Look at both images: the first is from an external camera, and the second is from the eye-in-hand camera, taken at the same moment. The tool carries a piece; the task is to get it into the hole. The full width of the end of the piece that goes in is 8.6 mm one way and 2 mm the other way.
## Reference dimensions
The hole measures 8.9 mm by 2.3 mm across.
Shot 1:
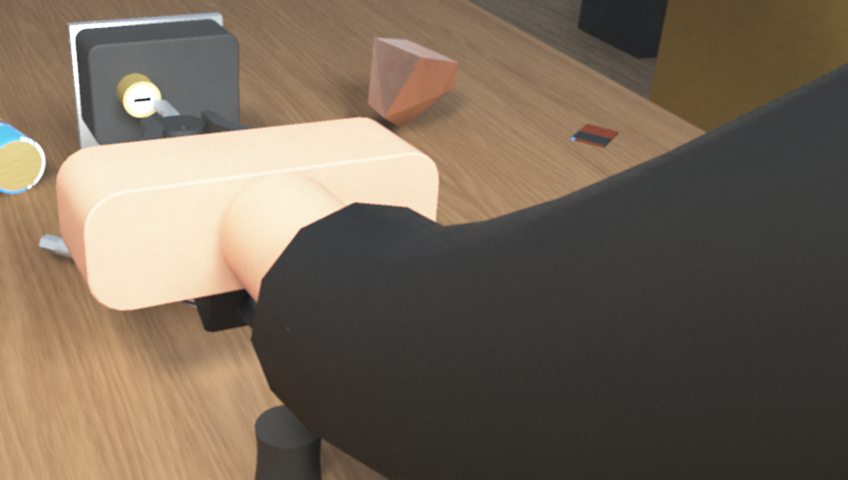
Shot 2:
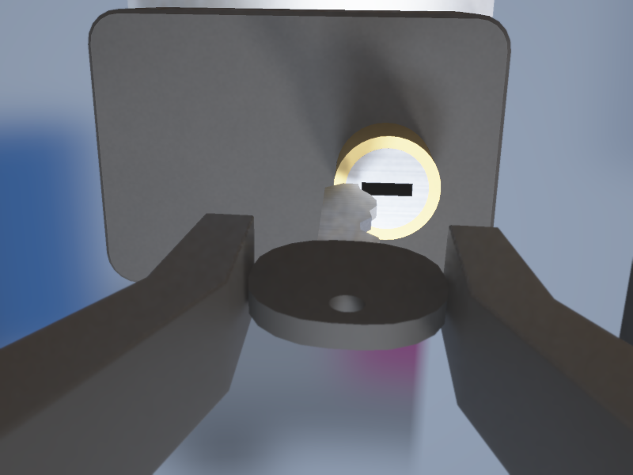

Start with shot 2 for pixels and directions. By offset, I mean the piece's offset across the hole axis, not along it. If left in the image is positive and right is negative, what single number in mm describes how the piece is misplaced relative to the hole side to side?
+6 mm

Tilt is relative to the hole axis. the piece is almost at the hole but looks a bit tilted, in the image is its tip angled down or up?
its tip is angled up.

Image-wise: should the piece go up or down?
Down

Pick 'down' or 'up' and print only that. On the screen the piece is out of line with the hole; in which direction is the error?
up
